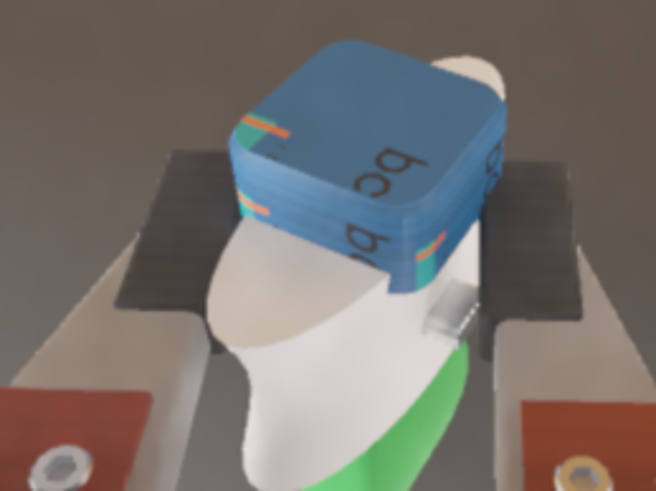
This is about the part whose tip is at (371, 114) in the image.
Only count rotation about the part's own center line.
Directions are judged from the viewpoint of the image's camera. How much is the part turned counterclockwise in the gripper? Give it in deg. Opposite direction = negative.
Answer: -27
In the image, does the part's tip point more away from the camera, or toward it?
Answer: Toward
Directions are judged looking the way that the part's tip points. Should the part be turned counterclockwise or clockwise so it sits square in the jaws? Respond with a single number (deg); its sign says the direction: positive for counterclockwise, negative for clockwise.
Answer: -27
